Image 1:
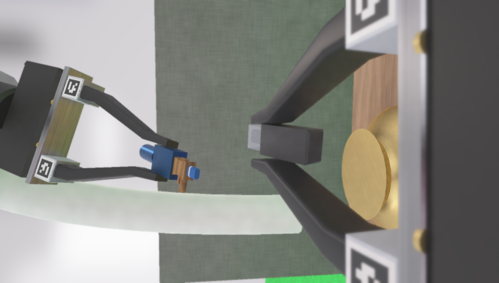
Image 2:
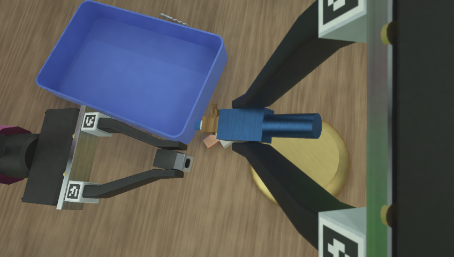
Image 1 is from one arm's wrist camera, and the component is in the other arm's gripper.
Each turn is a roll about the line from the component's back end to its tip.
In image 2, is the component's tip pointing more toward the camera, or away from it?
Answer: Away
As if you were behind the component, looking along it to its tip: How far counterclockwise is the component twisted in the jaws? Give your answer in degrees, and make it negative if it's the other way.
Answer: -10
